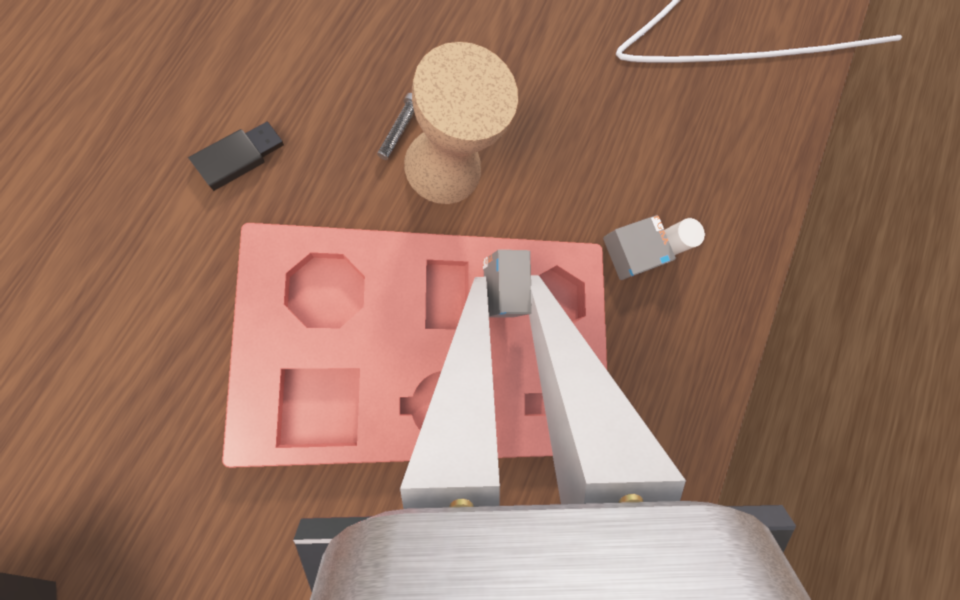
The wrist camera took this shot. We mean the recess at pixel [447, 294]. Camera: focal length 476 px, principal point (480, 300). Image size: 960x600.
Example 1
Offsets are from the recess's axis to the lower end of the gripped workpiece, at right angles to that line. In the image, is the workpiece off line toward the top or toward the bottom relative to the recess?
Toward the top
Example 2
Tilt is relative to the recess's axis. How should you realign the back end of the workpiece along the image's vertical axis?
Tilt it up
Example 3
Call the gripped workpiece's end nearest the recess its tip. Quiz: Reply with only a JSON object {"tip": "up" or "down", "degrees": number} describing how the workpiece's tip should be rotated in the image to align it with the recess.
{"tip": "down", "degrees": 3}
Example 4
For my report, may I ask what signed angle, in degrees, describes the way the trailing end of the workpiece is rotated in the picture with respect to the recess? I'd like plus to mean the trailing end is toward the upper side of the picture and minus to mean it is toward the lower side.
-3°
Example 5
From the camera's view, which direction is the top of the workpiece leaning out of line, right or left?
Right
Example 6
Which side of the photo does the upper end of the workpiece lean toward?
The right.
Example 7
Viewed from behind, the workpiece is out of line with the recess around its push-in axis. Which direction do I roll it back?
Clockwise
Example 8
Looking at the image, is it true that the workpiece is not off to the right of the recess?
No
